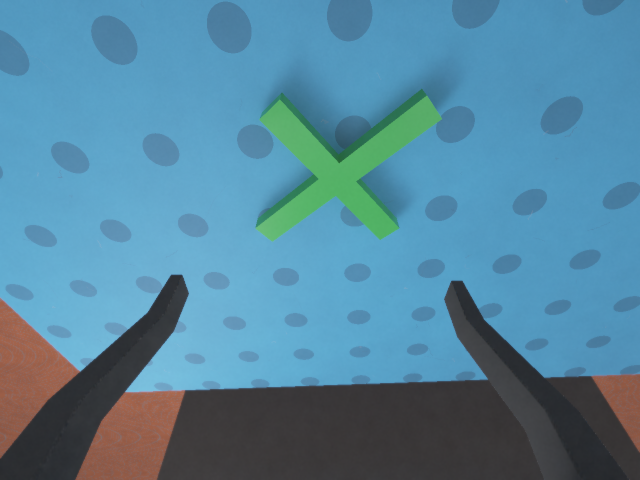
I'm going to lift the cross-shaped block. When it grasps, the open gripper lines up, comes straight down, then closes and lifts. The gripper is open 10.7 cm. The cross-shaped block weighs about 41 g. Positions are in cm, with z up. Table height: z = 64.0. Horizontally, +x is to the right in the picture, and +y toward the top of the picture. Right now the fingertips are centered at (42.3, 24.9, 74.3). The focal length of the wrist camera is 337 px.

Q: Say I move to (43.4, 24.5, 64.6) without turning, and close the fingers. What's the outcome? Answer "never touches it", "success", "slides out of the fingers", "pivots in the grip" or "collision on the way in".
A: success

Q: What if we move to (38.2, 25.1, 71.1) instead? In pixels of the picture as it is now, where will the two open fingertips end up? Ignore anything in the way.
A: (119, 230) and (342, 235)

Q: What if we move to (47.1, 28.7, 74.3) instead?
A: (299, 209) and (617, 216)

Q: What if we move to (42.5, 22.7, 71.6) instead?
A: (217, 274) and (426, 278)

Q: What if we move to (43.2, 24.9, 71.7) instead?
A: (221, 242) and (450, 247)
